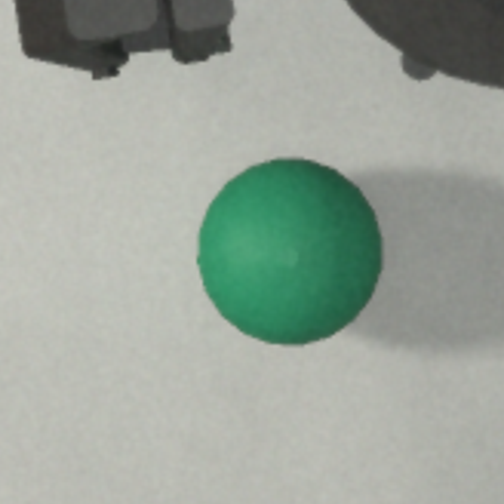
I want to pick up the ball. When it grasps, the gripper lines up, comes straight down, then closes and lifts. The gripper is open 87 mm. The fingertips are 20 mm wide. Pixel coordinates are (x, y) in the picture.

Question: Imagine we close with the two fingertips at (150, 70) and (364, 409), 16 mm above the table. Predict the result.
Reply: It's held firmly, and lifts cleanly.
